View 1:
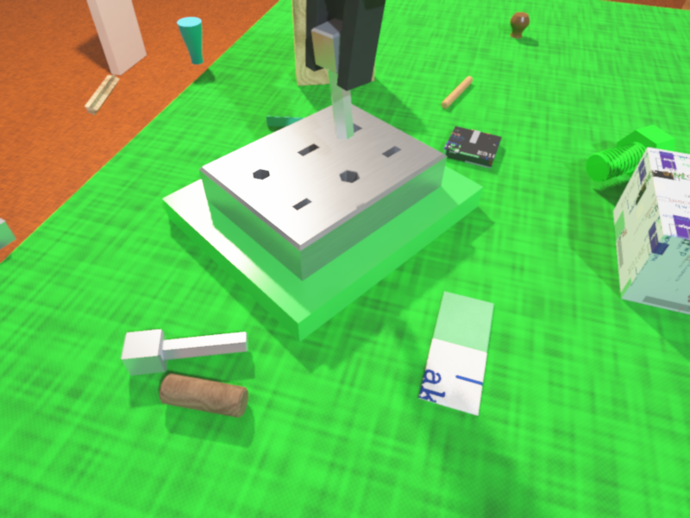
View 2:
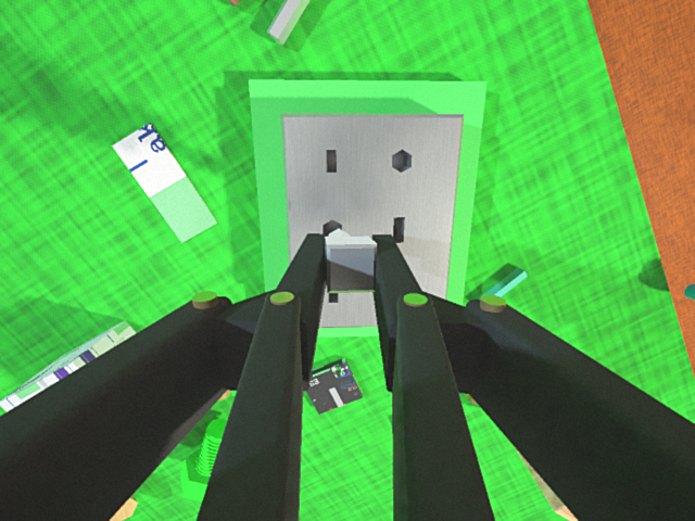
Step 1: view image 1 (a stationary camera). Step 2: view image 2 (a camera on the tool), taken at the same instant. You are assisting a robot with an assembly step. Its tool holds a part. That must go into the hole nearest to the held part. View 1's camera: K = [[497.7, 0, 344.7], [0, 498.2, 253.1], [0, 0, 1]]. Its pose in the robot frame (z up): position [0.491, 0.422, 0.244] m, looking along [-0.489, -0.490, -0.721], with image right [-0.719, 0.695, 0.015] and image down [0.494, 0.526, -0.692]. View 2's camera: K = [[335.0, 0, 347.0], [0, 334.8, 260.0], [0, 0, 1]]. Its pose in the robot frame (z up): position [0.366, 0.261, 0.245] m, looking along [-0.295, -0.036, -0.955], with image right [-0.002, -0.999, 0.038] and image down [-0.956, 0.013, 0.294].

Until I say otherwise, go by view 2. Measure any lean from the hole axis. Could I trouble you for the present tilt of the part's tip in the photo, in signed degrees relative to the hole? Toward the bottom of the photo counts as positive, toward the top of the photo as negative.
+5°

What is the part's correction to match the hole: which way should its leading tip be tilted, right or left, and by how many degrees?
Right, 3 degrees

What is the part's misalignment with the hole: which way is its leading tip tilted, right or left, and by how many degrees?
Left, 3 degrees

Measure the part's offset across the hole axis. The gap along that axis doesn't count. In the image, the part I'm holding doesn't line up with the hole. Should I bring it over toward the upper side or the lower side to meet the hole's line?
lower

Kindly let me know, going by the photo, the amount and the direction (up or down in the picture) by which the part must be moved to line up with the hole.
Down, 1 mm
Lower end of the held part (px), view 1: [344, 135]
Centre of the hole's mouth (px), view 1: [349, 176]
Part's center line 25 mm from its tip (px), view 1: [340, 92]
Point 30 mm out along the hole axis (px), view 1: [350, 130]
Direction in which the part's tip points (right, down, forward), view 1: [0.08, 0.68, 0.73]
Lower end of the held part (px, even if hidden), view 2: [338, 239]
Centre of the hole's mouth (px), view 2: [332, 230]
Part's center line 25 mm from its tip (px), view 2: [343, 249]
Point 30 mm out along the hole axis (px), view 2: [332, 244]
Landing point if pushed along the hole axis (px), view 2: [337, 228]
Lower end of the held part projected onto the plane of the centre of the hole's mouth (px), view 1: [344, 175]
